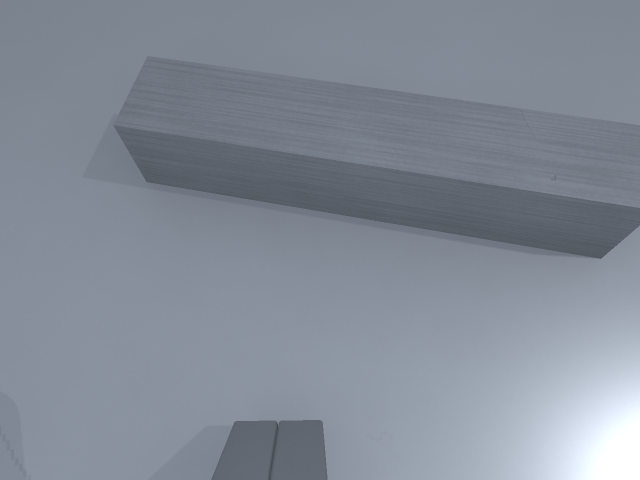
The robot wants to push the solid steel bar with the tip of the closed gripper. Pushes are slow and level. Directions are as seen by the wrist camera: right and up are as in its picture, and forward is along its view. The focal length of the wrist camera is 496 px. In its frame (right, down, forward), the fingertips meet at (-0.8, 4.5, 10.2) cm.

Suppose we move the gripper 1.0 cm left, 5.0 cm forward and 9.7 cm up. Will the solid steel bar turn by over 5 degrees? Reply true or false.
true
